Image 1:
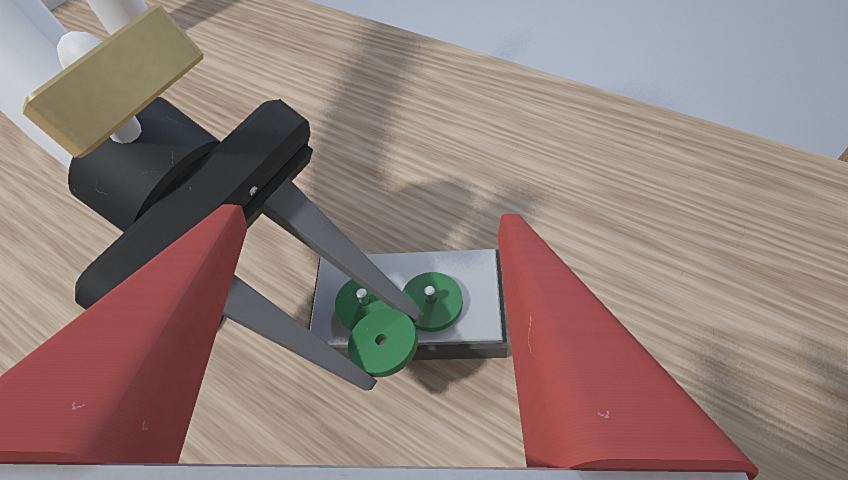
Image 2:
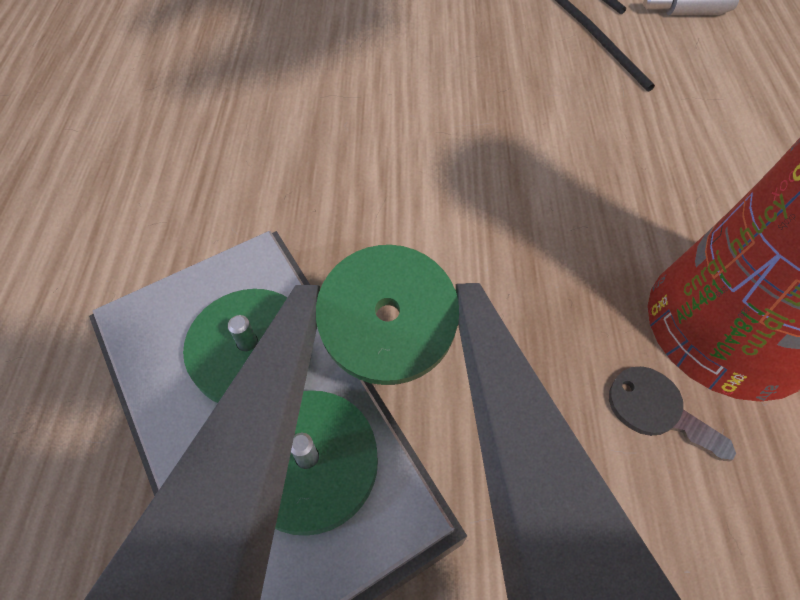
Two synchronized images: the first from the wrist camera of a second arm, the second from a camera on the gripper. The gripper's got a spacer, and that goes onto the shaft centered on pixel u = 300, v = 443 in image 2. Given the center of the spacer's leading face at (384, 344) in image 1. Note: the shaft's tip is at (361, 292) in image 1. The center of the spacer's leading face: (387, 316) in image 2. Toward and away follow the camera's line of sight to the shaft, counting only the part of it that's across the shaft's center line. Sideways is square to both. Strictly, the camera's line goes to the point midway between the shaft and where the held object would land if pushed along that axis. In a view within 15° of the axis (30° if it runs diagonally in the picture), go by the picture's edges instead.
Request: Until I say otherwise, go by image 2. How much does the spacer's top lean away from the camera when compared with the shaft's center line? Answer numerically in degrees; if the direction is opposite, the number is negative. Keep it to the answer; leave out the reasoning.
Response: -11
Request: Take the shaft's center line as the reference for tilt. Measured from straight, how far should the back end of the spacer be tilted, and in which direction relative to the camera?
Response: 11°, away from the camera
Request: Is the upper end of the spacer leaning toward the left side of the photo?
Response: Yes
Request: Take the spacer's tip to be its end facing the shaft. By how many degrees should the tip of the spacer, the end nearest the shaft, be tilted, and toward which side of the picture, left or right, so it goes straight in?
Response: 2° to the left
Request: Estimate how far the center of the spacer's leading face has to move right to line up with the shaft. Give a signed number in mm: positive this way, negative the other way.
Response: -29
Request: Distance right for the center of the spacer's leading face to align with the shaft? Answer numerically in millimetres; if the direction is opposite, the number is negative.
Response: -29
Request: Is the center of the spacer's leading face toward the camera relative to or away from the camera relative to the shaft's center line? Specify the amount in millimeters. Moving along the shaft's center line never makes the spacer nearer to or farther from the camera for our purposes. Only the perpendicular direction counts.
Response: 28 mm away
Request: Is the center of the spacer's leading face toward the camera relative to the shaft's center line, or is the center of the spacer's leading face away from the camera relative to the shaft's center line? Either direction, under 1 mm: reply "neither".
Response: Away
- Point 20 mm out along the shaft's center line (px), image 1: (354, 275)
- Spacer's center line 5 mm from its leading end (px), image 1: (381, 340)
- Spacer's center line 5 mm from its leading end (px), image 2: (387, 311)
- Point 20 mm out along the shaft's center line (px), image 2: (287, 415)
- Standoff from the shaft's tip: 6 mm
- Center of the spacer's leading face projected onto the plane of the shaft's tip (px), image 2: (388, 326)
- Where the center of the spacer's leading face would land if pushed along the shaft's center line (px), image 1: (386, 348)
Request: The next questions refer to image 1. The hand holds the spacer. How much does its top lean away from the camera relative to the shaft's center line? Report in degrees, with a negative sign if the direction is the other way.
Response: 9
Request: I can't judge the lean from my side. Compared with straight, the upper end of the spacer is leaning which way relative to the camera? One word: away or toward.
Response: away
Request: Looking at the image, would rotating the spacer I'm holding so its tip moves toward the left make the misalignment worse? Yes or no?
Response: No
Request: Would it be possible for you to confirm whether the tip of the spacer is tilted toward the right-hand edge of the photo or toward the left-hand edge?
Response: It is tilted toward the right-hand edge.
